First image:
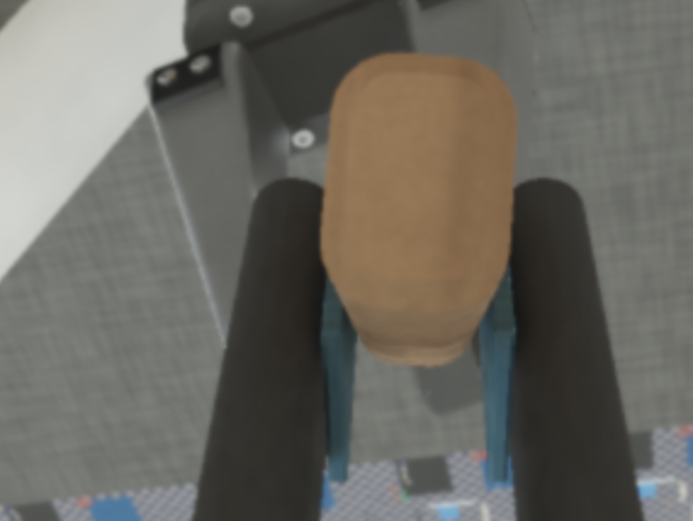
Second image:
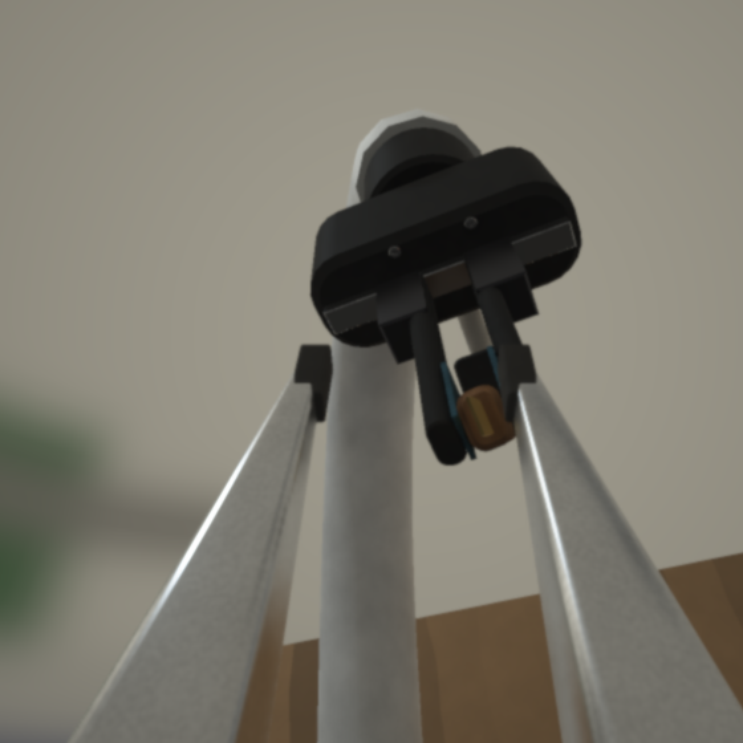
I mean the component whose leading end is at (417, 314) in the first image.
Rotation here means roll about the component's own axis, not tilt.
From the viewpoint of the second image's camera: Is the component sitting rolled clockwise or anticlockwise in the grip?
Anticlockwise

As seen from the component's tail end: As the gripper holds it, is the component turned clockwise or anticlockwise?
Clockwise

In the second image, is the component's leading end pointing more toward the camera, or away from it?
Toward
